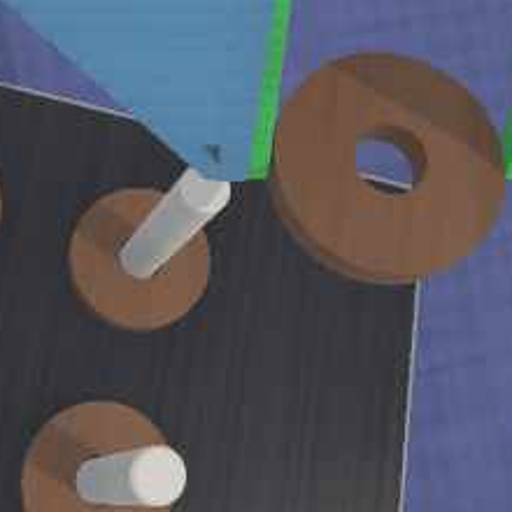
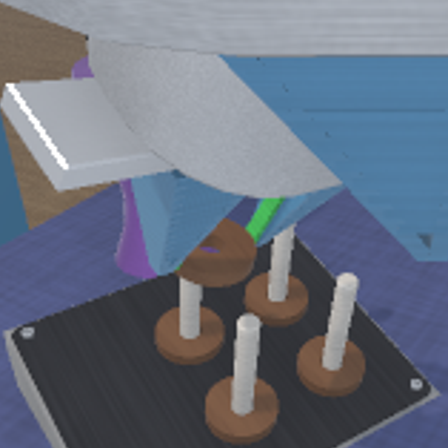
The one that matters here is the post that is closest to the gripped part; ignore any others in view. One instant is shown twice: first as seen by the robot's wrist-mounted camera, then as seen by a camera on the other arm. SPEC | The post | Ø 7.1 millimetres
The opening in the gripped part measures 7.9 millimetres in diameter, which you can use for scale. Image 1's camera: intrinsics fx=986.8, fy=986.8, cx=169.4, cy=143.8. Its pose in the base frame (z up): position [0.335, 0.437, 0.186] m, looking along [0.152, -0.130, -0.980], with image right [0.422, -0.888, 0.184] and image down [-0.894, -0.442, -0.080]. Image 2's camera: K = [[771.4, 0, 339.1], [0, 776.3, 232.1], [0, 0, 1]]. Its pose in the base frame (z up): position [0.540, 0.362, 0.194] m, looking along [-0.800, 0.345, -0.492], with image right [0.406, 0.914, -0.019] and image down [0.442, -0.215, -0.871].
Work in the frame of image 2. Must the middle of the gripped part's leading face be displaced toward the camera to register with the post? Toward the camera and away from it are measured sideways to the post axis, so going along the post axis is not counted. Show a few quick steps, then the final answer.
Image 2: leading end at [208, 256], post at [249, 321]
Image 1: leading end at [377, 173], post at [206, 186]
Let g be the gap along the axis, d the offset away from image 2's camera, and s the offset to the right in image 2
s ≈ -12.7 mm
In image 2 it looks 16.9 mm out along the axis: 0.66 g + 0.75 d + 0.03 s = 16.9
In image 1 it looks 13.8 mm out along the axis: 0.39 g - 0.92 d + 0.01 s = 13.8
Solving: g = 29.3 mm, d = -2.7 mm
Final answer: No

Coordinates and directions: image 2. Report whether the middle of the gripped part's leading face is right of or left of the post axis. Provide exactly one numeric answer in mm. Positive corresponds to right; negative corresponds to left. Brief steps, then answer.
Leading end at [208, 256], post at [249, 321]
Gap along the axis ≈ 29.1 mm
Pushed straight on, it lands at [206, 326]
Its miss has a component of 42.2 px left
Scale that way ≈ 3.33 px/mm
Offset = 42.2 / 3.33 = 12.7 mm
Final answer: -12.7

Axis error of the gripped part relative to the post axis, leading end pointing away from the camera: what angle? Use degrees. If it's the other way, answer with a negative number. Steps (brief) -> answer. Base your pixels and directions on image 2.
If it were straight, the gripped part would be seen about 46° from end-on
It's seen about 50° from end-on
Its back end leans 50 - 46 = 4° away from the camera, so its leading end points toward the camera
Final answer: -4

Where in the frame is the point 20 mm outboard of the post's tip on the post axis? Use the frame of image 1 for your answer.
[252, 137]

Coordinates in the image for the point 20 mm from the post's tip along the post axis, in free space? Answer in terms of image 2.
[253, 275]

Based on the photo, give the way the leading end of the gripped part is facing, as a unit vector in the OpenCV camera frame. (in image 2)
[-0.24, 0.77, 0.59]

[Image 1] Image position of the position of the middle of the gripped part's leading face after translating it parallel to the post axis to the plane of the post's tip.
[286, 237]
